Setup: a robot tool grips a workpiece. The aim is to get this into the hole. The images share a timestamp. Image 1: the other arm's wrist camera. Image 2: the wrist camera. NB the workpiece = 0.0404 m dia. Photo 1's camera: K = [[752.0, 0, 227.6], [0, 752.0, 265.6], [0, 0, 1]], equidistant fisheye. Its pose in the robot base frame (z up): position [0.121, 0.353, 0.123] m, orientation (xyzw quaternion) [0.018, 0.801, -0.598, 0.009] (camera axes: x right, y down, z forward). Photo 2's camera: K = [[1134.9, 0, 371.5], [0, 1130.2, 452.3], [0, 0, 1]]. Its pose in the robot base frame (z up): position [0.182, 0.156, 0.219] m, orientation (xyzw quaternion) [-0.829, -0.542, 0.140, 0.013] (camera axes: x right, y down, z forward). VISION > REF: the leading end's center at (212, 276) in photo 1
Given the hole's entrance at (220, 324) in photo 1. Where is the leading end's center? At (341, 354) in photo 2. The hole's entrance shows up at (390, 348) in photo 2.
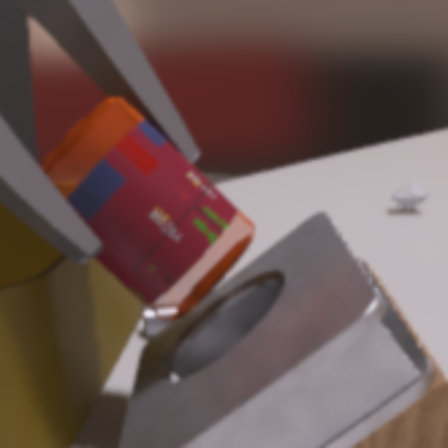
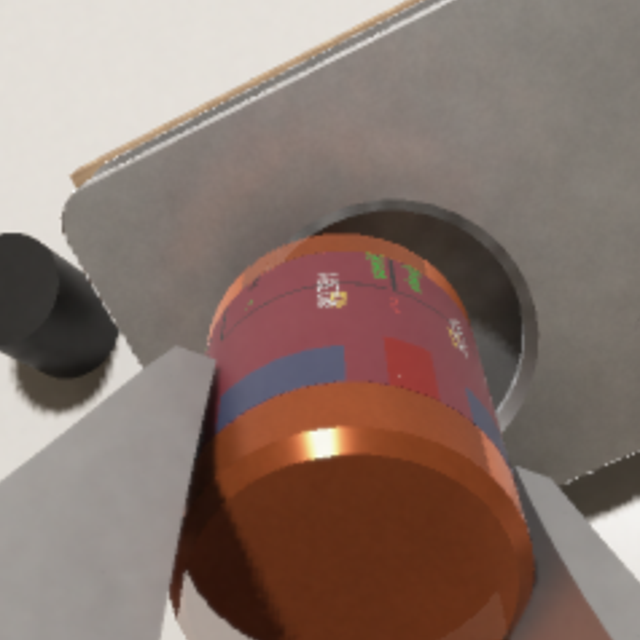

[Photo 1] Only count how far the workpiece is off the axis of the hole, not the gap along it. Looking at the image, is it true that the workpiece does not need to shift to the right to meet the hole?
Yes

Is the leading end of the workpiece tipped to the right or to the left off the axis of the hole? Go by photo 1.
right

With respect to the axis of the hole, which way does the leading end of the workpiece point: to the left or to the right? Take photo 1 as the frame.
right

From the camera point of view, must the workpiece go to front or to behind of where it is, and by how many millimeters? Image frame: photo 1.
To front, 4.8 mm

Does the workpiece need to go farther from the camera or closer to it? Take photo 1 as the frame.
Closer to the camera, by 4.8 mm.

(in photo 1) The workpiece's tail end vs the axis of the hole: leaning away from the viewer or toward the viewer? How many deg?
away, 5°

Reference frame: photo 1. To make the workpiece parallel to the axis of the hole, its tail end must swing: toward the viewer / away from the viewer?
toward
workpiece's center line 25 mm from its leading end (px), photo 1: (152, 220)
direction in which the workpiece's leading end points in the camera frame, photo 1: [0.72, 0.68, 0.15]
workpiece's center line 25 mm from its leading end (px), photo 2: (345, 436)
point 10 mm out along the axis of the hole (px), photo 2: (394, 368)
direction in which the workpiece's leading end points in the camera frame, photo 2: [-0.04, -0.52, 0.85]
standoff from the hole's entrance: 0.0116 m
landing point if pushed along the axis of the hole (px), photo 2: (339, 331)
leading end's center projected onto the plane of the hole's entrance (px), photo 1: (236, 304)

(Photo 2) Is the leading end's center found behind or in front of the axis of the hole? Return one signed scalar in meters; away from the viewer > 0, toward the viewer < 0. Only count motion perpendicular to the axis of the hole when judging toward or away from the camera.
-0.0041

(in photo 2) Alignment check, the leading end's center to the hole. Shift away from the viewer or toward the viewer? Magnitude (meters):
away, 0.0041 m
